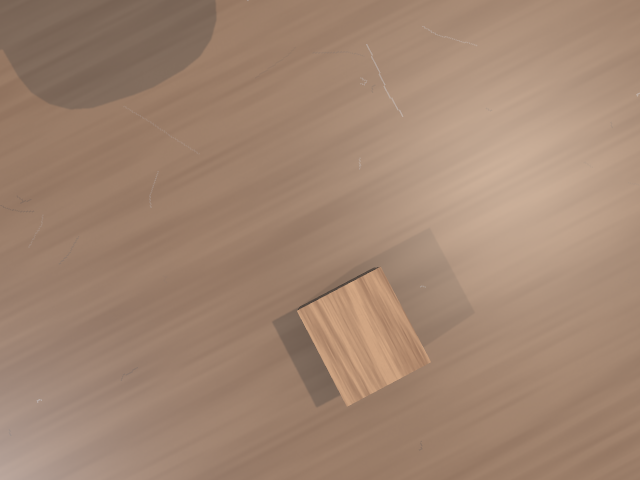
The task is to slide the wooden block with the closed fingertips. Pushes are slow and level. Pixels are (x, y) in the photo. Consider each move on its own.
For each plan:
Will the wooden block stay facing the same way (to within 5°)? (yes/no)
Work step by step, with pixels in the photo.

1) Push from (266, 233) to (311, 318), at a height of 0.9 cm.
Center of mass: (361, 332)
Looking along the push, its line passes 1.4 cm right of the center of mass.
Pushing on the right turns it counterclockwise.
Answer: no

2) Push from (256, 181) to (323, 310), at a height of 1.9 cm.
Center of mass: (361, 332)
Looking along the push, its line passes 0.8 cm right of the center of mass.
Pushing on the right turns it counterclockwise.
Answer: no

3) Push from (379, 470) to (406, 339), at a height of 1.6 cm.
Center of mass: (361, 332)
Looking along the push, its line passes 1.7 cm right of the center of mass.
Pushing on the right turns it counterclockwise.
Answer: no

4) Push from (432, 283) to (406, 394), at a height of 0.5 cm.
Center of mass: (361, 332)
Looking along the push, its line passes 2.4 cm left of the center of mass.
Pushing on the left turns it clockwise.
Answer: no
